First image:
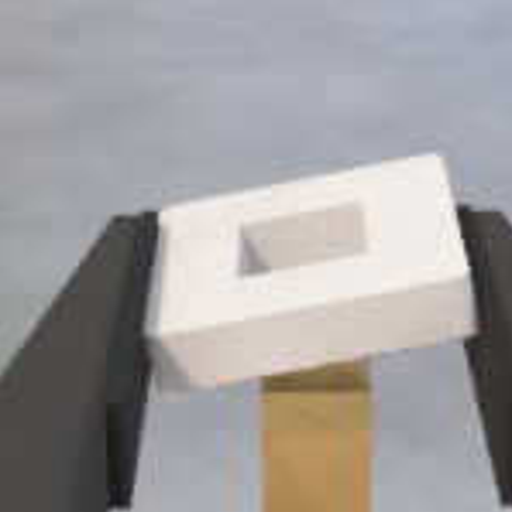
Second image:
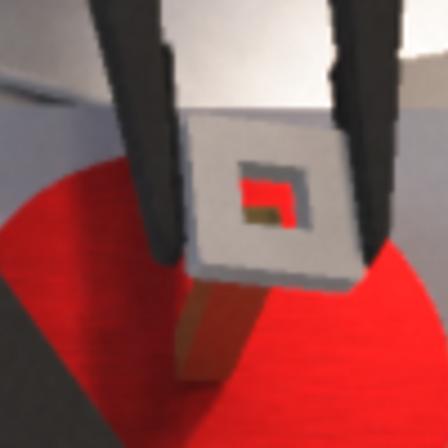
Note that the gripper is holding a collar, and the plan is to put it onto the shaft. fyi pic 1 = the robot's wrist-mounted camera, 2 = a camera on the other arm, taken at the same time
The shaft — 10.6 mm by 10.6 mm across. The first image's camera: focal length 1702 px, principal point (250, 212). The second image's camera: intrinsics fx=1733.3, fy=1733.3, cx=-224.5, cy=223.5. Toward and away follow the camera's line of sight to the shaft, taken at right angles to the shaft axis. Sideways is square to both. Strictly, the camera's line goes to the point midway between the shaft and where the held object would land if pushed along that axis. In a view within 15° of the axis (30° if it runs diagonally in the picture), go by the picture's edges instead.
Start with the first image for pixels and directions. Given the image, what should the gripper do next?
Tilt the collar's top 12° right, pivoting on its lower end. Then push it straight on.
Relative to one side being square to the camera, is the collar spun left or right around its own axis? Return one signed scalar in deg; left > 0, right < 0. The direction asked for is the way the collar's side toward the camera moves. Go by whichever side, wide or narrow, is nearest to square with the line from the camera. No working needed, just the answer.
5
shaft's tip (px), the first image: (315, 351)
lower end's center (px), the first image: (315, 295)
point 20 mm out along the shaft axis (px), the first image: (314, 162)
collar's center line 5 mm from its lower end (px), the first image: (304, 249)
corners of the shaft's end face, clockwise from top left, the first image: (276, 333), (352, 332), (355, 369), (276, 370)
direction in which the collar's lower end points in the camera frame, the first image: [0.22, 0.90, 0.38]
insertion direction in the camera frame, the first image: [0.02, 0.91, 0.40]
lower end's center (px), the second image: (261, 211)
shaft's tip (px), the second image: (254, 227)
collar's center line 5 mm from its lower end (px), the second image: (272, 198)
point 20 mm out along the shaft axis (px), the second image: (277, 170)
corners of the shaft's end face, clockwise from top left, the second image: (230, 208), (273, 208), (278, 246), (234, 245)
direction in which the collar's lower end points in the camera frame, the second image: [-0.15, 0.46, 0.88]
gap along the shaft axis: 6.0 mm
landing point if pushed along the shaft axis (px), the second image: (254, 228)
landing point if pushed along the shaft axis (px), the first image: (315, 350)
